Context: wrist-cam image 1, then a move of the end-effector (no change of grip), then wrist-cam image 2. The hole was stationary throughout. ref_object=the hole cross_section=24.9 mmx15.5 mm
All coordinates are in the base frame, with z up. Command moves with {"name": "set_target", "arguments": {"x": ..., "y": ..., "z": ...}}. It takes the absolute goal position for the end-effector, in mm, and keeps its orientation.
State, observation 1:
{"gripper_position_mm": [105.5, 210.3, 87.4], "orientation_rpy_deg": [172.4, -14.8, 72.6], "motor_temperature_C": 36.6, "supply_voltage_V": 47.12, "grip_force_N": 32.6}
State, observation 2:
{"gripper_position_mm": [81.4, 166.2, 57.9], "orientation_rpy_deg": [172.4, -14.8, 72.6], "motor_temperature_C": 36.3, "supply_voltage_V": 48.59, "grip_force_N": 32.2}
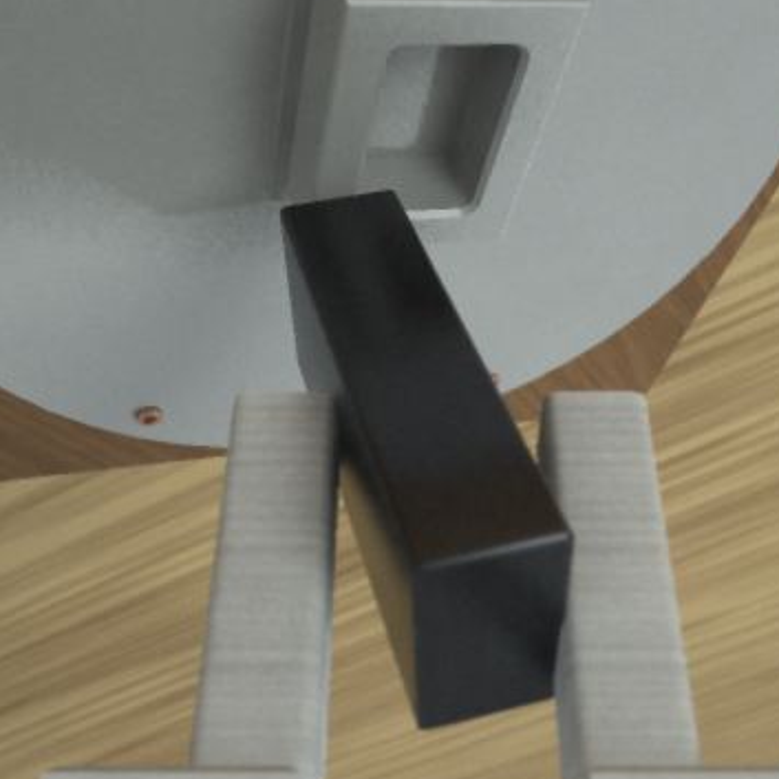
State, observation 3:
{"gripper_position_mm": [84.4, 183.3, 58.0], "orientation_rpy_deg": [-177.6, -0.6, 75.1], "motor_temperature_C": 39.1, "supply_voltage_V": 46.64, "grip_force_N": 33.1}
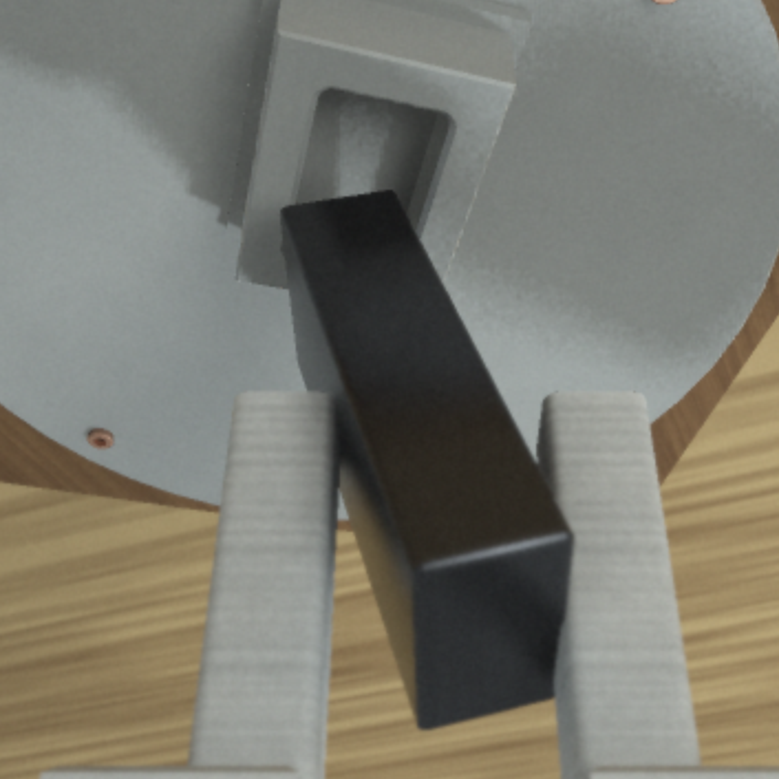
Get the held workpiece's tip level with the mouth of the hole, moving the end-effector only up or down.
{"name": "set_target", "arguments": {"x": 84.4, "y": 183.3, "z": 51.5}}
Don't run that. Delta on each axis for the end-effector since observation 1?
[-21.1, -27.0, -29.4]
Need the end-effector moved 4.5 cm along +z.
{"name": "set_target", "arguments": {"x": 84.4, "y": 183.3, "z": 103.0}}
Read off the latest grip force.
33.1 N
